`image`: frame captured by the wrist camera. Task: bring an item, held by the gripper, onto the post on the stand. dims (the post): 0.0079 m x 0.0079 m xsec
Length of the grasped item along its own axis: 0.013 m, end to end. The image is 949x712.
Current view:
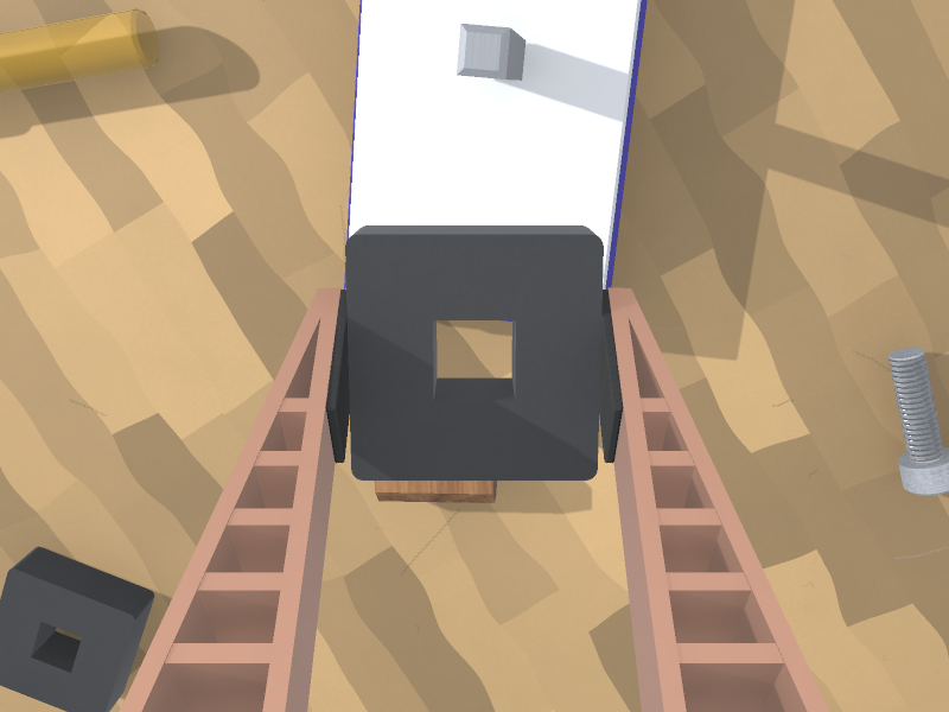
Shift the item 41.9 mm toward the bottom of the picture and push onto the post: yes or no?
No. That move goes the wrong way. Swing the item's tail end 6° to the left and 2° toward the bottom of the picture, pivoting on its leading end. Turn it 5° clockwise, as seen from its tail end. Move the item 41.9 mm toward the top of the picture. Then guide it straight on.

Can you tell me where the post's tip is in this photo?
(482, 51)

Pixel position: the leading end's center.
(474, 341)

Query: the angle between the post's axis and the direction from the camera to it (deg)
5°

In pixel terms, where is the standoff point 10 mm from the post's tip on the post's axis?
(476, 49)

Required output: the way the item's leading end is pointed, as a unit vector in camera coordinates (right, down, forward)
[0.00, -0.22, 0.98]

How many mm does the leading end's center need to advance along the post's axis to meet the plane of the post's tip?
Hard to tell from nearly end-on: about 17 to 35 mm. A side view would settle it.

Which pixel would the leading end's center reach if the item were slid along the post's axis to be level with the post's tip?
(485, 312)
